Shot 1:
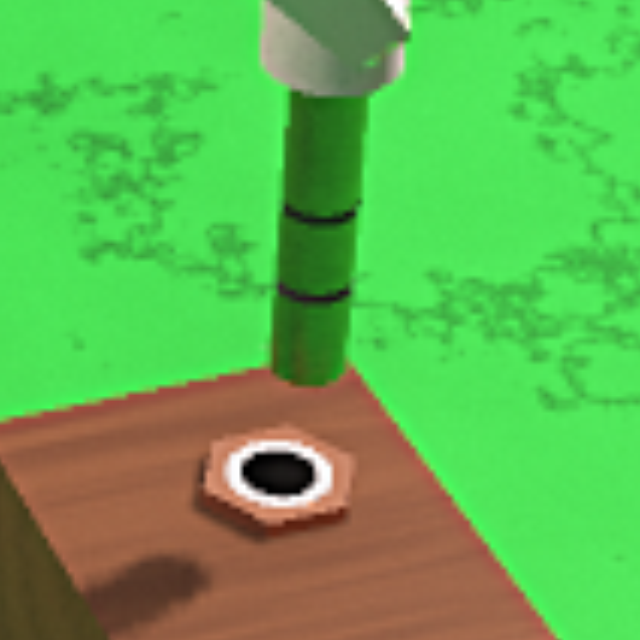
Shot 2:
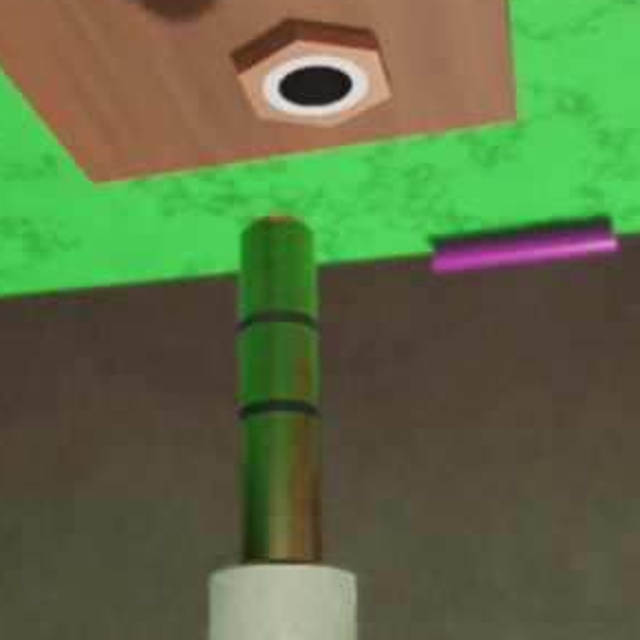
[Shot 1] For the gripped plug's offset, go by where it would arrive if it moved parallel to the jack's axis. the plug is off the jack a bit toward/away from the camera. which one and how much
toward, 3.3 mm
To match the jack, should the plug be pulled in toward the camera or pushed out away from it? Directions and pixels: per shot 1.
Pushed out
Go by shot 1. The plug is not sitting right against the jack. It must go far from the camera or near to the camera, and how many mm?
Far from the camera, by 3.3 mm.
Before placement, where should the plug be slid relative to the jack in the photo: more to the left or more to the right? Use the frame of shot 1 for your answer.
It should be slid more to the left.
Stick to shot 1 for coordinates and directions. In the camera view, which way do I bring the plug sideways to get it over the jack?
To the left
